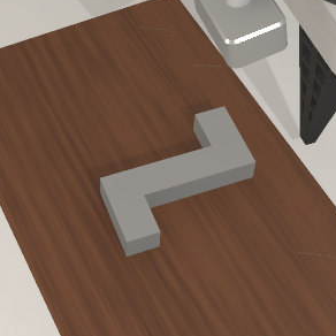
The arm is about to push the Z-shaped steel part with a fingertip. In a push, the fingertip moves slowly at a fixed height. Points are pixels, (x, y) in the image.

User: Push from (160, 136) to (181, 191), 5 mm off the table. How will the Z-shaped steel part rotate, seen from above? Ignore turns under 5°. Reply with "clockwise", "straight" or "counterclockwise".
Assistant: straight
